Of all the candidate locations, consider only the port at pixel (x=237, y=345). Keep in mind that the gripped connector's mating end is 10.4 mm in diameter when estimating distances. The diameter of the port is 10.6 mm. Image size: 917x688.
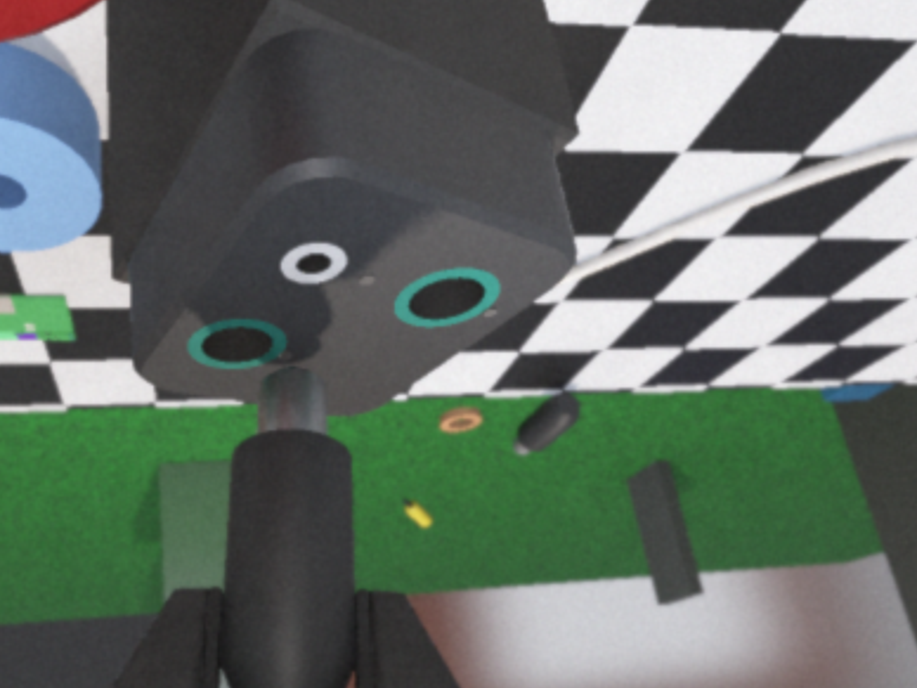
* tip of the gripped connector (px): (293, 381)
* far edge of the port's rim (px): (240, 362)
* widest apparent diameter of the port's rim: 72 px
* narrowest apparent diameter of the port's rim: 36 px
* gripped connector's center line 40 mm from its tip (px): (288, 638)
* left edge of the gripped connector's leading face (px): (269, 381)
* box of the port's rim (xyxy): [201, 326, 273, 362]
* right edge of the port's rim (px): (273, 342)
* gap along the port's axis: 3.9 mm
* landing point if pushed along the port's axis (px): (290, 358)
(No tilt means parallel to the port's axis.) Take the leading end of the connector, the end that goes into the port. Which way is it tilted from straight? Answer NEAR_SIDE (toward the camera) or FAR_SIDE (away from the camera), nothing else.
FAR_SIDE
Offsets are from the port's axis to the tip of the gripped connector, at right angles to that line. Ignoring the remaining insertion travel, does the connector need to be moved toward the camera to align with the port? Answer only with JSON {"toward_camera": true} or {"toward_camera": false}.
{"toward_camera": true}
